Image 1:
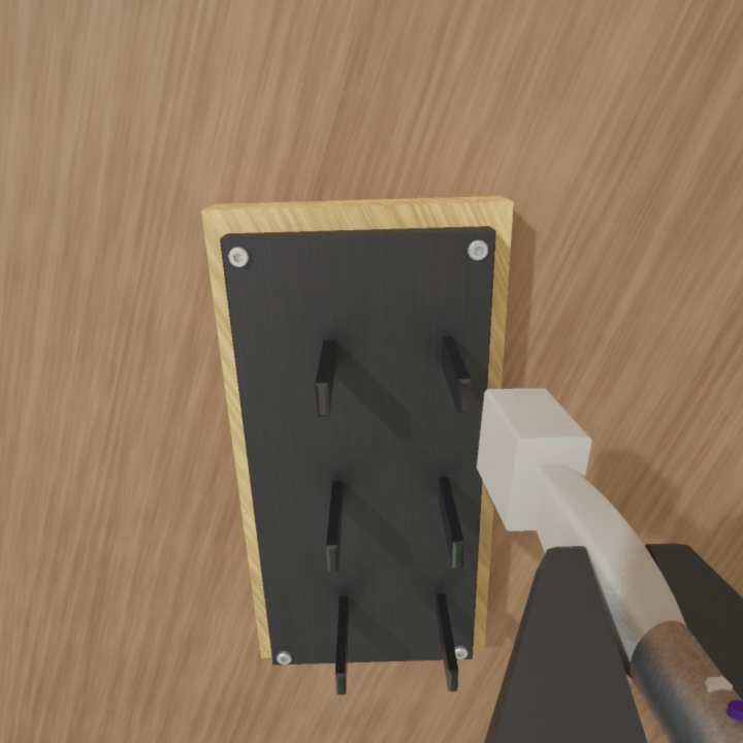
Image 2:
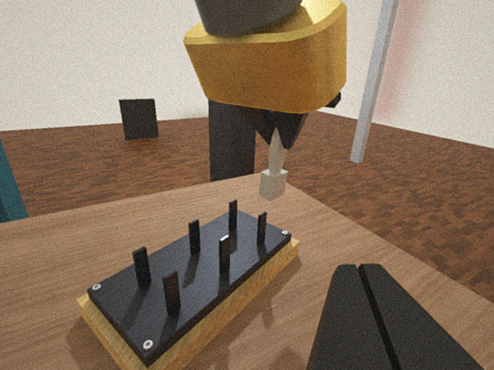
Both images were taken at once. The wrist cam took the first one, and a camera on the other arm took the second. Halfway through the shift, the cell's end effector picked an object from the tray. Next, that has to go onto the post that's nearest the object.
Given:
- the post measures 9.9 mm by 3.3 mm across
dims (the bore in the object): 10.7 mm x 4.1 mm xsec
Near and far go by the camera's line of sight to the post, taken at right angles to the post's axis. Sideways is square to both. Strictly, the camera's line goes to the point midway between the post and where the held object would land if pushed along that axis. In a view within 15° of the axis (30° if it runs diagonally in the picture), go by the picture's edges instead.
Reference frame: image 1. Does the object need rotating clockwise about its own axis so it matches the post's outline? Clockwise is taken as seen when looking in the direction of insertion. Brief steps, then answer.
Across its leading end, its midline runs from (480, 430) to (541, 429)
Matched to the post, that would run from (480, 431) to (541, 427)
So it's rolled about 3° clockwise
=> no
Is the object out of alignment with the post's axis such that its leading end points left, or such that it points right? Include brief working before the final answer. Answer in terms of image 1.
Leading end at (511, 429)
50 mm back along its center line: (612, 584)
If it were straight, that would be at (589, 586)
The difference has a component of 22.9 px right
At about 6.77 px/mm, that's 22.9 / 6.77 = 3.4 mm
Its tail end leans asin(3.4 / 50) = 4° that way, so its leading end points left
=> left
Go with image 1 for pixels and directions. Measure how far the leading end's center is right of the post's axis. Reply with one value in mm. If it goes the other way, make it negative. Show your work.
Leading end at (511, 429), post at (464, 397)
Gap along the axis ≈ 21.6 mm
Pushed straight on, it lands at (491, 391)
Its miss has a component of 27.2 px right
Scale that way ≈ 3.8 px/mm
Offset = 27.2 / 3.8 = 7.2 mm
=> 7.2
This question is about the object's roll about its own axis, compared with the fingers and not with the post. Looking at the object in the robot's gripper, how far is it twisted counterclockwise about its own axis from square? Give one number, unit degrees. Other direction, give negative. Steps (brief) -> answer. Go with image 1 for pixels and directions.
Across its leading end, its midline runs from (480, 430) to (541, 429)
Square in the fingers, that would run from (480, 431) to (541, 427)
So it's rolled about 3° clockwise
=> -3
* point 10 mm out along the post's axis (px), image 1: (471, 414)
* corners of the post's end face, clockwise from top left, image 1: (462, 383), (468, 383), (467, 411), (461, 411)
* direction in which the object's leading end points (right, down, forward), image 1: [-0.08, -0.37, 0.92]
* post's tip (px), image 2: (262, 213)
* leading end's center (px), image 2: (271, 194)
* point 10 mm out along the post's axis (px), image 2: (263, 203)
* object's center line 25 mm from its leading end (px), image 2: (275, 169)
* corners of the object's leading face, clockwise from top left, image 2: (257, 195), (272, 188), (284, 194), (270, 201)
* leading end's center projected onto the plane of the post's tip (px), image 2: (269, 215)
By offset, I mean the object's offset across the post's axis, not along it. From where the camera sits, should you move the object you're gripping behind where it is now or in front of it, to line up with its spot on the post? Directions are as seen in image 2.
Behind
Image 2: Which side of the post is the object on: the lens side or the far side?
the lens side
